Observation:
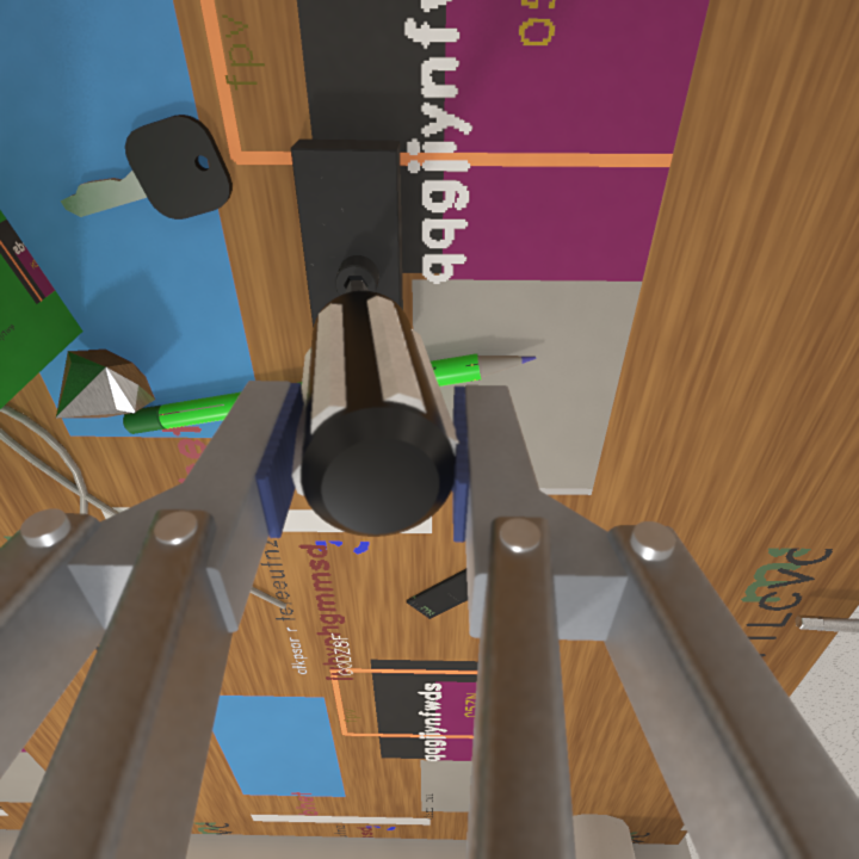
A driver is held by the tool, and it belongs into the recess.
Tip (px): [356, 290]
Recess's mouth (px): [355, 285]
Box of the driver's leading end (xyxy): [346, 279, 367, 299]
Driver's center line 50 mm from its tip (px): [365, 360]
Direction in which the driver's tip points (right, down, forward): [-0.14, -0.50, 0.86]
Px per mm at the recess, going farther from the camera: 3.3
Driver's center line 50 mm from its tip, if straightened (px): [328, 388]
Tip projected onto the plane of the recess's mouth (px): [358, 285]
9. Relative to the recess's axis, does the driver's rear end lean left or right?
Right
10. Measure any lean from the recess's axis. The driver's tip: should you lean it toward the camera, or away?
toward
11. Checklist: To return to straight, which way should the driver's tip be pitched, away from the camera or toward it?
The tip should be pitched 10° toward the camera.
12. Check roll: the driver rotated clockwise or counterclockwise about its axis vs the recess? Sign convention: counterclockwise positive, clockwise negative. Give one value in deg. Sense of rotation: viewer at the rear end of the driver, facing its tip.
0
